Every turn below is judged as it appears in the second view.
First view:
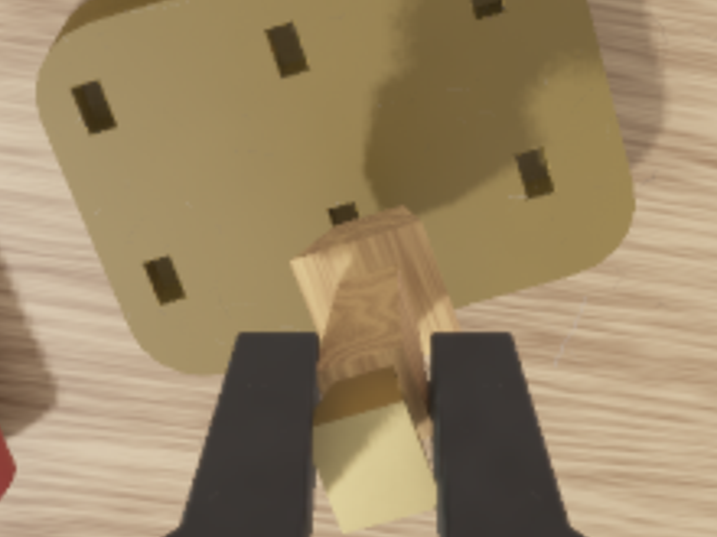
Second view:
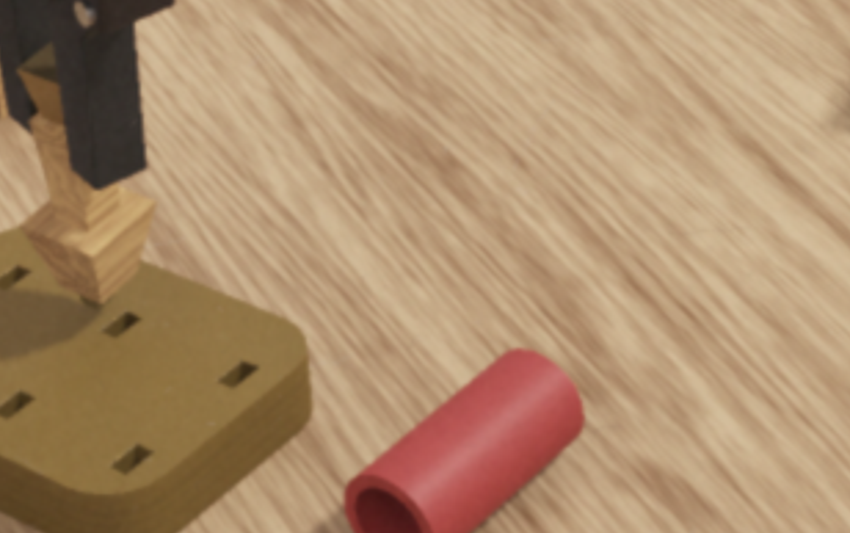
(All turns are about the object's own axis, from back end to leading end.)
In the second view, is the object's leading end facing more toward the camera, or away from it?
away
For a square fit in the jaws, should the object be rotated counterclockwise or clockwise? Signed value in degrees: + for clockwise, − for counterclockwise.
19
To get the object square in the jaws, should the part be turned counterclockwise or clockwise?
clockwise
